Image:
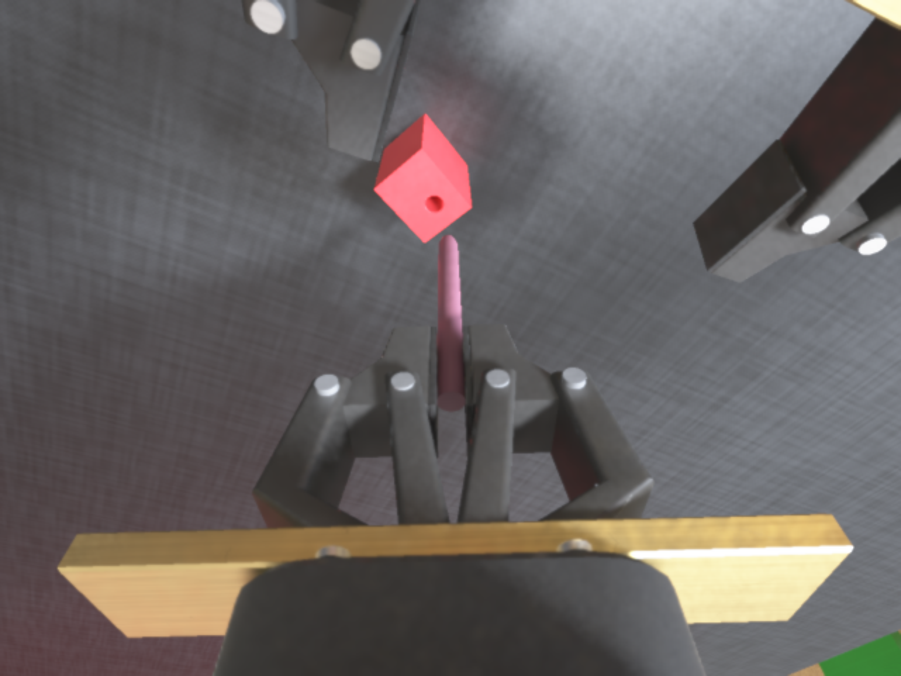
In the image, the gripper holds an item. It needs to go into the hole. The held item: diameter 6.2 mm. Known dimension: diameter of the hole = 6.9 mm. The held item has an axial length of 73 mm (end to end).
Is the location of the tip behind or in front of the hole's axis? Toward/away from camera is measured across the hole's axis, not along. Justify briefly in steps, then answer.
Tip at (447, 240), hole at (434, 204)
Gap along the axis ≈ 38.3 mm
Pushed straight in, it lands at (446, 192)
Its miss has a component of 11.6 px toward the viewer
Scale that way ≈ 2.45 px/mm
Offset = 11.6 / 2.45 = 4.7 mm
=> in front
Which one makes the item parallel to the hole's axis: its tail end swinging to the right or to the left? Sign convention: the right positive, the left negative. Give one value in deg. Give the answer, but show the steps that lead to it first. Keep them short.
Tip at (447, 240)
50 mm back along its center line: (449, 336)
If it were straight, that would be at (449, 336)
The difference has a component of 0.0 px to the right
At about 3.99 px/mm, that's 0.0 / 3.99 = 0.0 mm
Its tail end leans asin(0.0 / 50) = 0° that way
=> 0
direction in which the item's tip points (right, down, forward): [-0.01, -0.63, 0.78]
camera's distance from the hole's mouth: 20.6 cm
